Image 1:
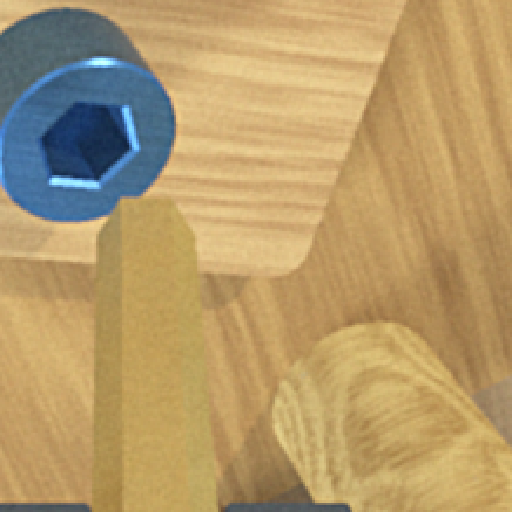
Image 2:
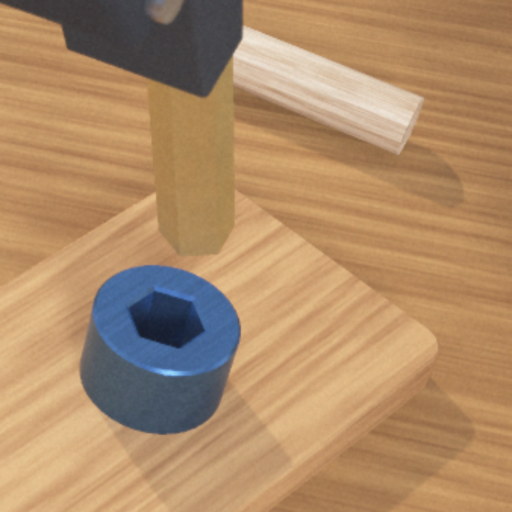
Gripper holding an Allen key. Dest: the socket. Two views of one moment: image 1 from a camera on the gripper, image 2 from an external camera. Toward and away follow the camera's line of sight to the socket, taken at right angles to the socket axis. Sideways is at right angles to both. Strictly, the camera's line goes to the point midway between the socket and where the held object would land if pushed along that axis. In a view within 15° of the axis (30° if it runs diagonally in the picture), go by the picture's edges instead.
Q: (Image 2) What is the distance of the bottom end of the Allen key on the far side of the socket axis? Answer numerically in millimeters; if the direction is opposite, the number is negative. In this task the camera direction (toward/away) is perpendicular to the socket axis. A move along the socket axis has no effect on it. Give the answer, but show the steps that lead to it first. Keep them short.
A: Image 2: tip at (196,230), socket at (167,316)
Image 1: tip at (145,232), socket at (88,145)
Let g be the gap along the axis, d the offset away from image 2's camera, and s the offset to the right in image 2
s ≈ 0.7 mm
In image 2 it looks 11.1 mm out along the axis: 0.7 g + 0.72 d = 11.1
In image 1 it looks 0.4 mm across the axis (right is positive): 0.98 d - 0.21 s = 0.4
Solving: g = 15.3 mm, d = 0.6 mm
Answer: 0.6
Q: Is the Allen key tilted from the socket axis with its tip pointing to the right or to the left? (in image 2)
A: right
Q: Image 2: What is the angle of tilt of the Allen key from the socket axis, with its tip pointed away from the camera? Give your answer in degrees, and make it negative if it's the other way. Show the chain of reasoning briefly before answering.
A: Tip at (196,230)
20 mm back along its center line: (192,136)
If it were straight, that would be at (230,106)
The difference has a component of 31.5 px nearer to the camera
At about 5.57 px/mm, that's 31.5 / 5.57 = 5.7 mm
Its tail end leans asin(5.7 / 20) = 17° that way, so its tip points further from the camera
Answer: 17
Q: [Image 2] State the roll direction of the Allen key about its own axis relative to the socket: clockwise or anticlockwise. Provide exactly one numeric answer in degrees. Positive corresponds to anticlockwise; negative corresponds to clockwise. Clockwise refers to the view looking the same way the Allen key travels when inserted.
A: 17
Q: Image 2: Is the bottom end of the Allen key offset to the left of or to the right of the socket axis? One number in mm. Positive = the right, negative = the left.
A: 0.7
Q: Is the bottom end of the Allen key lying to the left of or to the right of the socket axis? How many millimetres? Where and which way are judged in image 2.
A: right, 0.7 mm
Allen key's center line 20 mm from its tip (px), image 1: (149,352)
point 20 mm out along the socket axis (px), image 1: (155,256)
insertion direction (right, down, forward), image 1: [-0.31, -0.43, 0.85]
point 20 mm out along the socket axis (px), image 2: (197,204)
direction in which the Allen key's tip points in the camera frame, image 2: [0.20, 0.58, 0.79]
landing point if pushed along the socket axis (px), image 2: (173,315)
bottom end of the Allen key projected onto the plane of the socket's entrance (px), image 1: (95,148)
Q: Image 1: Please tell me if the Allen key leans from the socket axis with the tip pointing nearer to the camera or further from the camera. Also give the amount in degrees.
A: further, 13 degrees
